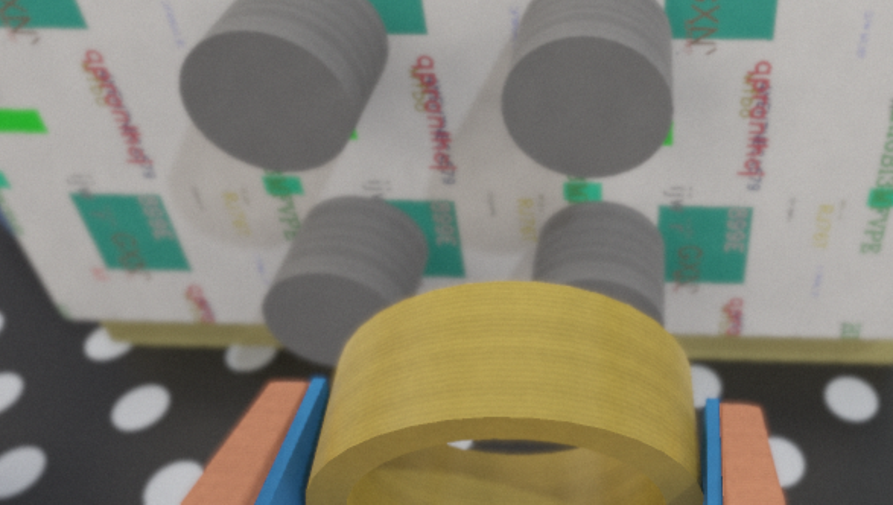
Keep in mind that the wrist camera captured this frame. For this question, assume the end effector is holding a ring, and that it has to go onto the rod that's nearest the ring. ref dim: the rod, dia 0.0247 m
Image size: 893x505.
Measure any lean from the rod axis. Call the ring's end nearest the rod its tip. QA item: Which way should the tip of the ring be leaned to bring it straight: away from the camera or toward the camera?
The tip should be leaned 6° away from the camera.
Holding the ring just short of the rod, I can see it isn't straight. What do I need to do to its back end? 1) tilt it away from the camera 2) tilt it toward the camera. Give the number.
2
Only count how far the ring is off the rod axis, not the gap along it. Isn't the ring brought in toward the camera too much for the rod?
No
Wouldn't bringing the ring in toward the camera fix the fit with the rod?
Yes
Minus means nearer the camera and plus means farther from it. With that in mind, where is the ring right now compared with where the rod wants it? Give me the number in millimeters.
+4.3 mm
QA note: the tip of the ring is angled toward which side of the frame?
Left
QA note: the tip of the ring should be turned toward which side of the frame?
Right
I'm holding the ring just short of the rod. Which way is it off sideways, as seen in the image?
Left.
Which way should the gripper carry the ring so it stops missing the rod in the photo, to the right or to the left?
It should carry it to the right.
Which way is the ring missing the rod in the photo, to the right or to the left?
It's missing it to the left.
